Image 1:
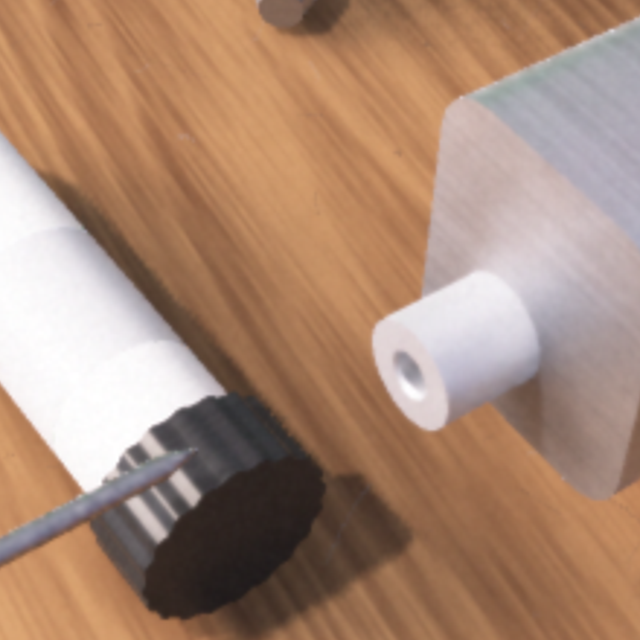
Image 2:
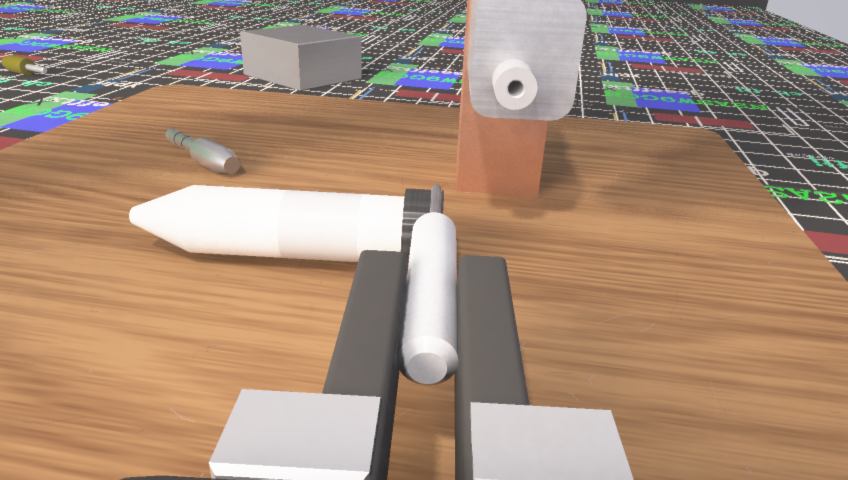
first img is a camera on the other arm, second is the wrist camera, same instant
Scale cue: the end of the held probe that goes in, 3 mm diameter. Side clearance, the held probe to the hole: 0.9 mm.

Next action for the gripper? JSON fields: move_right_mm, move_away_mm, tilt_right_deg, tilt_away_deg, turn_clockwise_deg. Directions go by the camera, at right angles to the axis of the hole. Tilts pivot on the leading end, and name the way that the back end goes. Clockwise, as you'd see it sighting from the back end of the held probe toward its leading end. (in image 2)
{"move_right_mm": 26.2, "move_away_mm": -22.6, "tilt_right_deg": 0, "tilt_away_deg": 0, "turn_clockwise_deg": 0}
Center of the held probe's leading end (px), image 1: (197, 449)
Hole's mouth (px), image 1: (409, 374)
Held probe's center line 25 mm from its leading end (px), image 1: (4, 550)
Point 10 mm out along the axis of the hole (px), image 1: (330, 416)
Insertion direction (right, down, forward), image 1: [0.79, -0.40, 0.48]
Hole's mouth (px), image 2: (515, 88)
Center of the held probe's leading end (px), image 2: (437, 183)
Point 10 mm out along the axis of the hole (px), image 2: (518, 97)
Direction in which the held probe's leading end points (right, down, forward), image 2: [0.04, -0.45, 0.89]
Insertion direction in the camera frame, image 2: [0.04, -0.45, 0.89]
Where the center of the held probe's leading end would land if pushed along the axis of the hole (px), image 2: (437, 169)
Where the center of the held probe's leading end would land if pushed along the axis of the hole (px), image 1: (281, 405)
